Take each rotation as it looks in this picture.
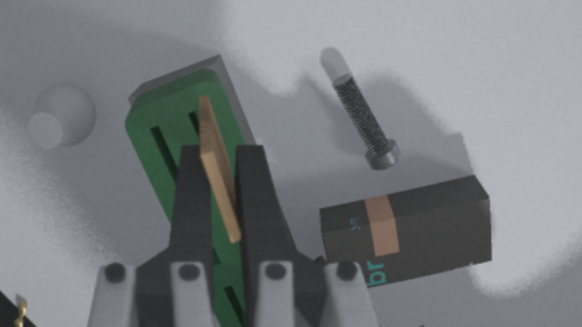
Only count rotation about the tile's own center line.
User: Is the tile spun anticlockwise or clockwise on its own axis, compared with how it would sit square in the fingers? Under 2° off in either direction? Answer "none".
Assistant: Anticlockwise

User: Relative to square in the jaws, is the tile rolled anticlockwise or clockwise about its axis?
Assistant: Anticlockwise
